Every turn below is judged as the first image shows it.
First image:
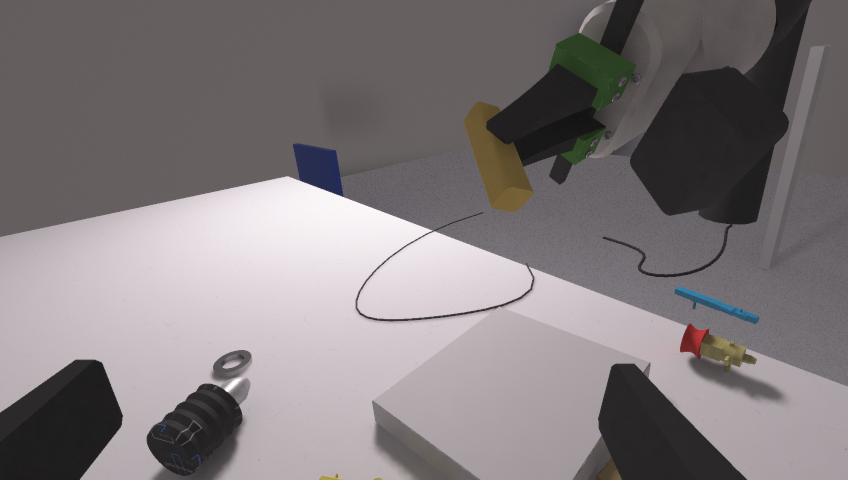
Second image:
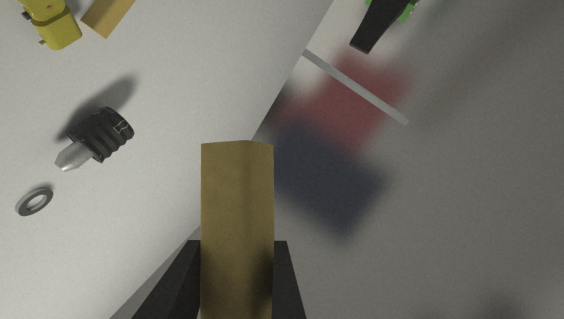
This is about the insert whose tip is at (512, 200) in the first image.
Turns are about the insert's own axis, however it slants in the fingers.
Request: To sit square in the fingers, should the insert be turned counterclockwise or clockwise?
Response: Counterclockwise

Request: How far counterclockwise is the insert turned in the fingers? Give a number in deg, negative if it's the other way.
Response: -25.3

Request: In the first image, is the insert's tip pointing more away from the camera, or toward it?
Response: Toward
